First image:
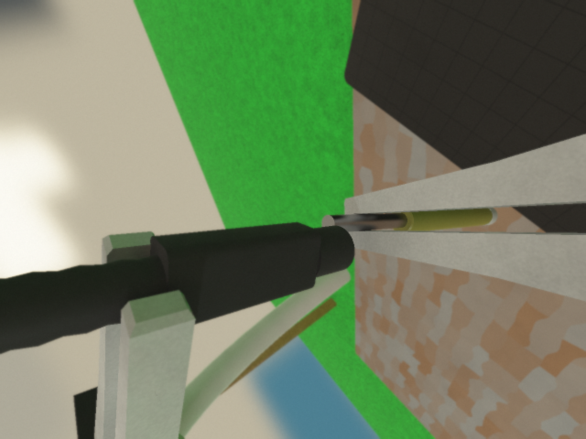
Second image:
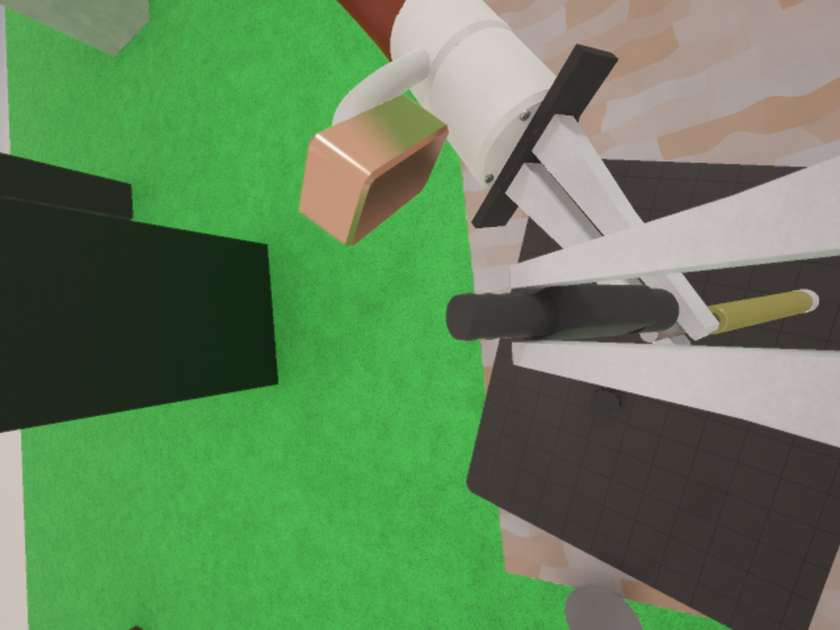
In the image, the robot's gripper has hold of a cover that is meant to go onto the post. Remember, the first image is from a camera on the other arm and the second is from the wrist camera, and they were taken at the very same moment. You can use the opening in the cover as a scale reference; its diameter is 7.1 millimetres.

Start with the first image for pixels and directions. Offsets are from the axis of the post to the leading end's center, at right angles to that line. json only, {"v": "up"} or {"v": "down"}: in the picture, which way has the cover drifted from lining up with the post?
{"v": "down"}
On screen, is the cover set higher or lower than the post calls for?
lower
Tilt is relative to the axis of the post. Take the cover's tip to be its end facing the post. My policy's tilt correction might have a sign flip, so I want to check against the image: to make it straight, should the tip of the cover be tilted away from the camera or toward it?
The tip should be tilted toward the camera.
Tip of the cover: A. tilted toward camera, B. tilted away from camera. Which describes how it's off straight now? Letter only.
B
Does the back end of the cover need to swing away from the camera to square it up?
Yes
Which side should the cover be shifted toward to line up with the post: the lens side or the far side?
the far side
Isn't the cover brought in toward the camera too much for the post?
Yes
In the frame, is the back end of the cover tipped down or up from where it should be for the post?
down
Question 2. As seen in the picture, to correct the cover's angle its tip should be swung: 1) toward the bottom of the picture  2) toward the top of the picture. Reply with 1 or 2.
1
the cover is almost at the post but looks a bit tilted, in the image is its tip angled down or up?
its tip is angled up.
